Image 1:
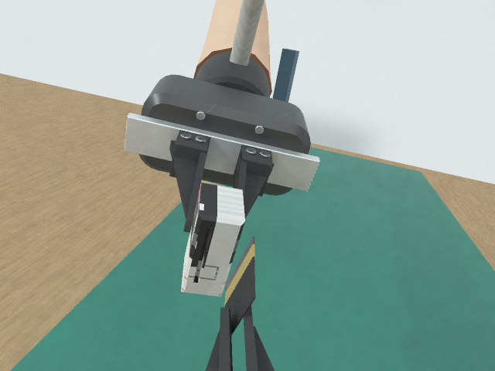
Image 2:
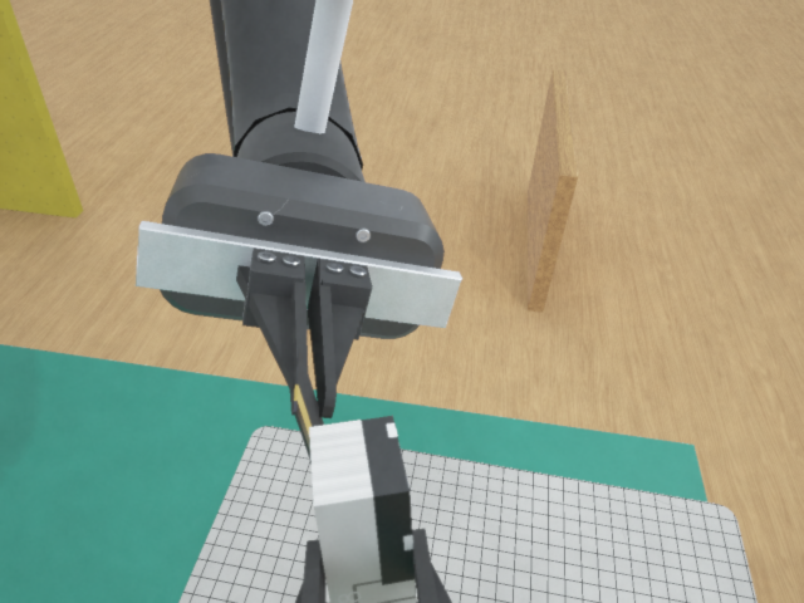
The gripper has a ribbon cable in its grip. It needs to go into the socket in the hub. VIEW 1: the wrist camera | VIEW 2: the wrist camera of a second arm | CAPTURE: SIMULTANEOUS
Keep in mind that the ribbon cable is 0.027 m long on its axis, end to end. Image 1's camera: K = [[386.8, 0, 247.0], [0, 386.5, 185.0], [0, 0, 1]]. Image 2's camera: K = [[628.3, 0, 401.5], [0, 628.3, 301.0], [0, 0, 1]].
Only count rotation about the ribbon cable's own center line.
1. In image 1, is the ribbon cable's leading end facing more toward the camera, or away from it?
Away

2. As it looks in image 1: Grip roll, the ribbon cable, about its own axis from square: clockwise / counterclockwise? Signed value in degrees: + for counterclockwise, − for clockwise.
-25

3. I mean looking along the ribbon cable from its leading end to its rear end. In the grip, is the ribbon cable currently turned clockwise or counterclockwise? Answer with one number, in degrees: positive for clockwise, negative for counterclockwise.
-25

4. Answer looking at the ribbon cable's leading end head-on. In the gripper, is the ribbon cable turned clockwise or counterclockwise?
Counterclockwise
